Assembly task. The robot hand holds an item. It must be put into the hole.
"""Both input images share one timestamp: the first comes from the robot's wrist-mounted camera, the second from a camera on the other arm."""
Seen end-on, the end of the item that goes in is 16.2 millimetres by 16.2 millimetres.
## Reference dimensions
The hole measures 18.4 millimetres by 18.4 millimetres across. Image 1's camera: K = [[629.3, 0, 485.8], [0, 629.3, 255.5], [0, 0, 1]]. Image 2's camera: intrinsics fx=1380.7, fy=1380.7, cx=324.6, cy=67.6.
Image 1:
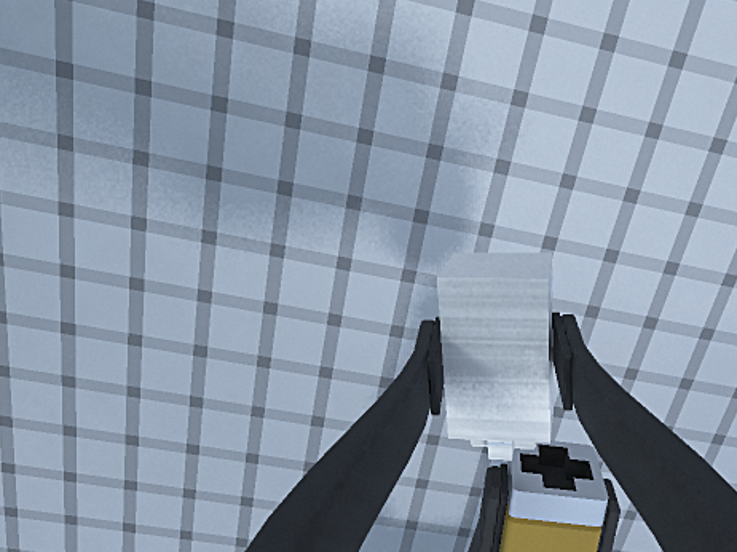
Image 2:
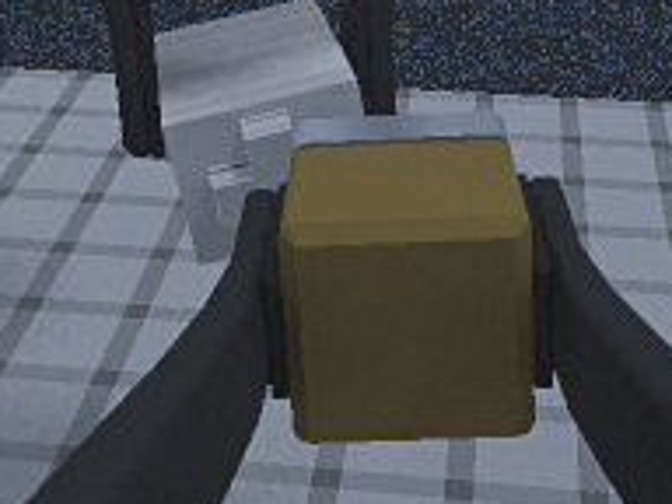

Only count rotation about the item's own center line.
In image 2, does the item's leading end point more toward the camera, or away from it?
toward
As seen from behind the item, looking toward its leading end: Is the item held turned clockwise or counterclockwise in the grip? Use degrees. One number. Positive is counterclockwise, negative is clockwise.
-8
